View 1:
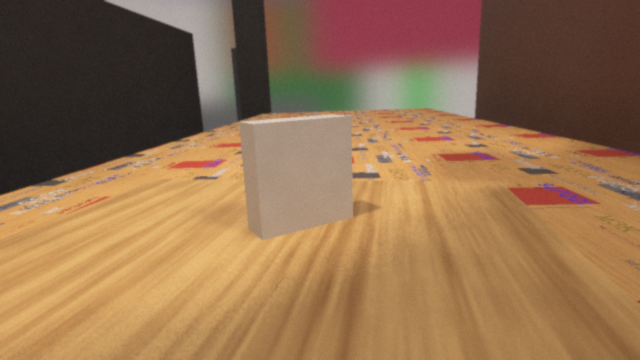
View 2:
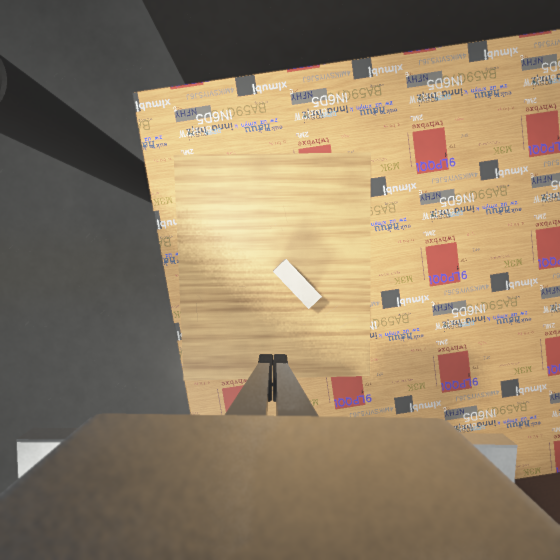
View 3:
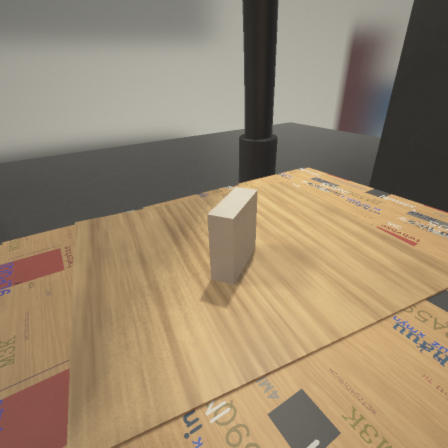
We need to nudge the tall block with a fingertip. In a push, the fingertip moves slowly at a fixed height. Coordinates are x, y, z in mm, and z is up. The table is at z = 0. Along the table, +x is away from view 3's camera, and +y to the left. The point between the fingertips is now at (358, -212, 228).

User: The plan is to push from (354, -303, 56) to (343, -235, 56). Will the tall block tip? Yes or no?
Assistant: Yes
